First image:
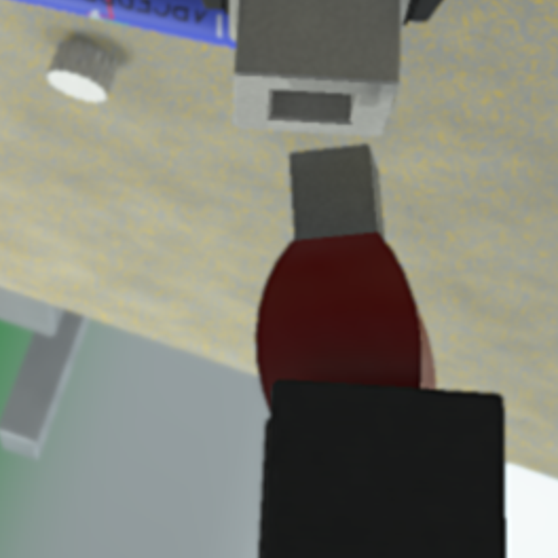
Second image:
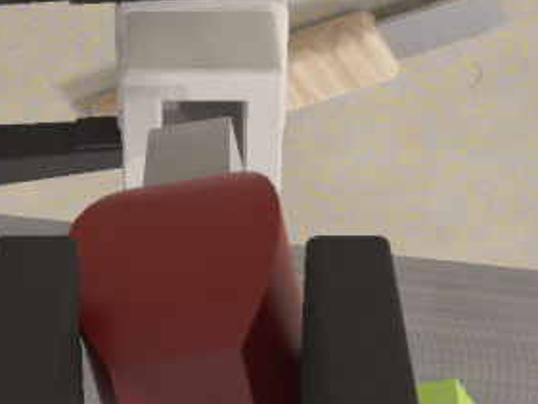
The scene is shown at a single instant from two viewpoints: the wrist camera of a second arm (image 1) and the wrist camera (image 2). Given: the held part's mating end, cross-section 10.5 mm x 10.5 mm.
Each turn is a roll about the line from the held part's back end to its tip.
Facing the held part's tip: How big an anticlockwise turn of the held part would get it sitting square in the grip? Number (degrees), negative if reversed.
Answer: +12
